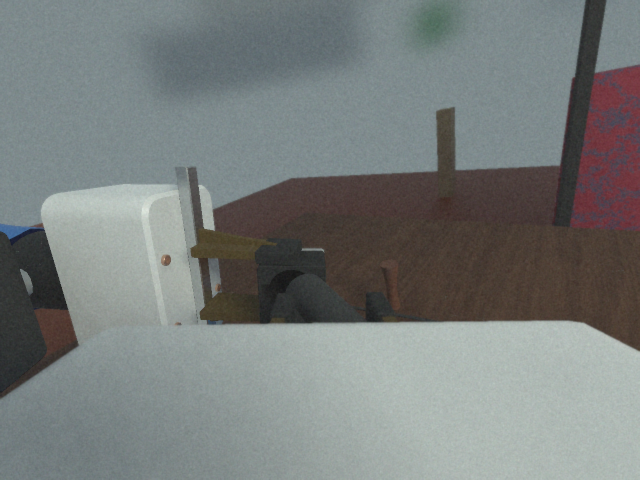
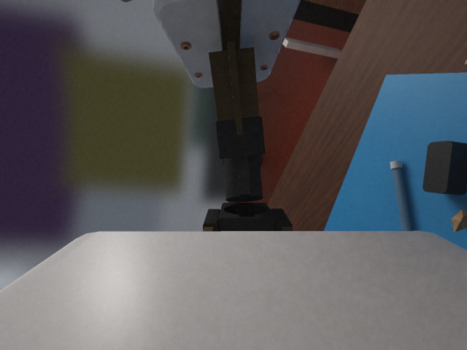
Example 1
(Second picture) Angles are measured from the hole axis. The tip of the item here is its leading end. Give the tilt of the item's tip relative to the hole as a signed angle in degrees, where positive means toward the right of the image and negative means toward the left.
+4°

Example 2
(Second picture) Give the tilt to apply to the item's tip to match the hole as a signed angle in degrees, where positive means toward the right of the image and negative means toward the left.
-4°

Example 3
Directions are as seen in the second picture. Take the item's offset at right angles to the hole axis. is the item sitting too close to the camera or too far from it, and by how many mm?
too far from the camera, 6.5 mm

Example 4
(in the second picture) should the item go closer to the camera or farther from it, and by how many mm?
closer to the camera, 6.5 mm

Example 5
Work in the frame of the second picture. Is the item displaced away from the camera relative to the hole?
Yes

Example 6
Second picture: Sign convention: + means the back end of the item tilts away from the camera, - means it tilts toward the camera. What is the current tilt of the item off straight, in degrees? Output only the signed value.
+21
